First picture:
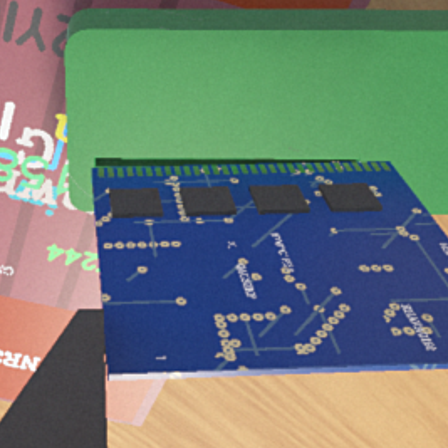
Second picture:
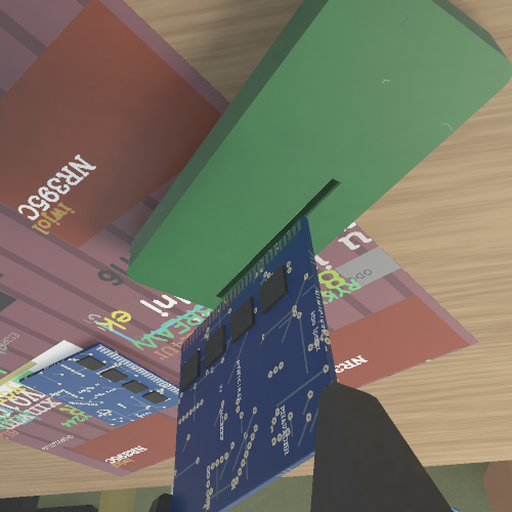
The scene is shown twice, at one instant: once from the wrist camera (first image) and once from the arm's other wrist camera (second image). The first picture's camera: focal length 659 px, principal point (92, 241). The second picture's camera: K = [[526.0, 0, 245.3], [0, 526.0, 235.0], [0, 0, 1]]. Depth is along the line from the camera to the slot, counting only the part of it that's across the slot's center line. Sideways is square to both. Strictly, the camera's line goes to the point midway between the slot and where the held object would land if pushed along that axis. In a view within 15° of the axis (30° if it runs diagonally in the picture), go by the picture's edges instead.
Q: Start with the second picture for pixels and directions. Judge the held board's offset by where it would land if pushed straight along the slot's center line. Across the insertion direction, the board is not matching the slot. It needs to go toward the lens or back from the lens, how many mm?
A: Back from the lens, 5 mm.

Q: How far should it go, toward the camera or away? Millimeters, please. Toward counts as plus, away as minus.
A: -5 mm

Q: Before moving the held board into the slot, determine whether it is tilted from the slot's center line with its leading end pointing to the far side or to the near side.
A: far side

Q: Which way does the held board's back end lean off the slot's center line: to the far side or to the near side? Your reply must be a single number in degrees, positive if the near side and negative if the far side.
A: 3

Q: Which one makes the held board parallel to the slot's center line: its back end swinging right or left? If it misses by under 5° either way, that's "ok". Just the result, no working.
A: ok

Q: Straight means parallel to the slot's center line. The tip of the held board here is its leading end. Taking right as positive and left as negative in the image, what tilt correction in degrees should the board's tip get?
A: 2°

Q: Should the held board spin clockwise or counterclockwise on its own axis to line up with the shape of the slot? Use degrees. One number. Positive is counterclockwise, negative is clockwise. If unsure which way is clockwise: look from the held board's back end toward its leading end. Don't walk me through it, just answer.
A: 0
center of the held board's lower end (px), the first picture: (240, 167)
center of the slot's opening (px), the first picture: (225, 163)
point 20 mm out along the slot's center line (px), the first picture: (239, 210)
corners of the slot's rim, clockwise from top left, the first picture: (97, 159), (355, 160), (353, 168), (97, 167)
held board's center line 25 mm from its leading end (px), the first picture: (271, 238)
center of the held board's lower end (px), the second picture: (237, 288)
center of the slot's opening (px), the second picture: (270, 246)
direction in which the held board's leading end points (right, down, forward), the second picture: [-0.04, -0.69, 0.72]
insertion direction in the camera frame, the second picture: [-0.01, -0.73, 0.69]
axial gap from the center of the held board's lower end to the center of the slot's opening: 20 mm
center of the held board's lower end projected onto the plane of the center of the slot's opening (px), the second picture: (237, 235)
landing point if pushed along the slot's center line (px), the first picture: (226, 121)

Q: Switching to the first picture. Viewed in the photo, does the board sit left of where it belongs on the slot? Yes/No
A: No

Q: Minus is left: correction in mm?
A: -3 mm
